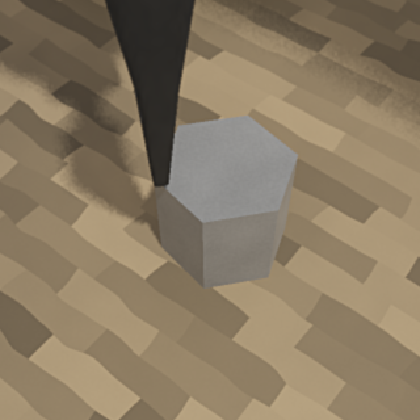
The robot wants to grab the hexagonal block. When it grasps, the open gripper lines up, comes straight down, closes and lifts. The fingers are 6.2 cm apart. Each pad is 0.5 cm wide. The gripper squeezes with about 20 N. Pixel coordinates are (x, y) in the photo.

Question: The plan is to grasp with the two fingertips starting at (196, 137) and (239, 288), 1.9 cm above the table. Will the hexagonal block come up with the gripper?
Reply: Yes.
